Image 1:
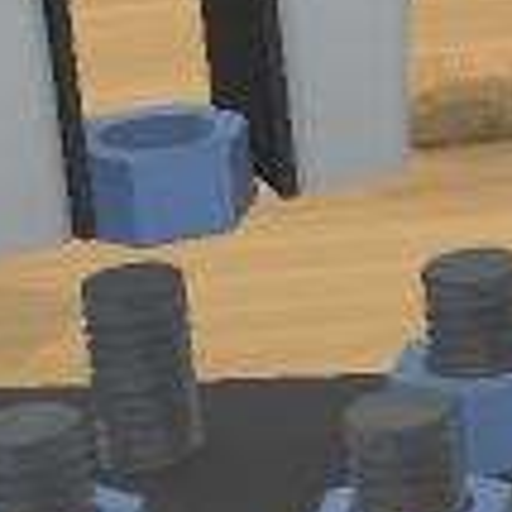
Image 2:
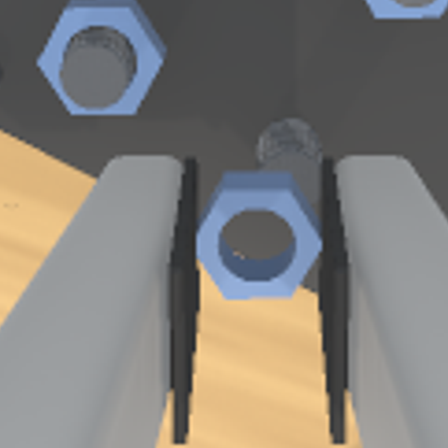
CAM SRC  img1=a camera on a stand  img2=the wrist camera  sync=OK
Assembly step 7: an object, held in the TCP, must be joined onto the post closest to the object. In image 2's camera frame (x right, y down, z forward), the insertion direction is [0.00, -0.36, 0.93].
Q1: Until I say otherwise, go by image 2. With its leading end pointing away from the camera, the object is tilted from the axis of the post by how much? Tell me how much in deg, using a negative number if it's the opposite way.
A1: 0

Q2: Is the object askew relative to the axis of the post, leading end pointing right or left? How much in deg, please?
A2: 1 degree right

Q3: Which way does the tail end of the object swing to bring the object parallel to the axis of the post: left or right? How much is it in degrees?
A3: 1 degree right

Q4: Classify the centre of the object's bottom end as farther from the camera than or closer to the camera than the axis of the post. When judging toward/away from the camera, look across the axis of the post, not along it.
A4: Farther

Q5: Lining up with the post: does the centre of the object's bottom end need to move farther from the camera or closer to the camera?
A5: Closer
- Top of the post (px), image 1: (132, 278)
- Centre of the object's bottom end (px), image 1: (163, 218)
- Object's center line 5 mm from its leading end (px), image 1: (158, 154)
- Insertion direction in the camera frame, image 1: [0.07, 0.98, 0.20]
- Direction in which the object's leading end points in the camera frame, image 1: [0.05, 0.98, 0.19]
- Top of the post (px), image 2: (291, 182)
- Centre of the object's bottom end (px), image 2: (258, 224)
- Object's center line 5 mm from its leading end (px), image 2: (257, 240)
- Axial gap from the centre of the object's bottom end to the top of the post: 2.7 mm
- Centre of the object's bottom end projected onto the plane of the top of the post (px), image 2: (258, 216)
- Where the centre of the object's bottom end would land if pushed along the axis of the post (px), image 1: (167, 252)

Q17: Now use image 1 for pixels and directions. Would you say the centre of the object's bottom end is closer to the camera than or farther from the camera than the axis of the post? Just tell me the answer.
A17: Farther

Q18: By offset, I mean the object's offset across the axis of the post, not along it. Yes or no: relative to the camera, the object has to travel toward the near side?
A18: Yes
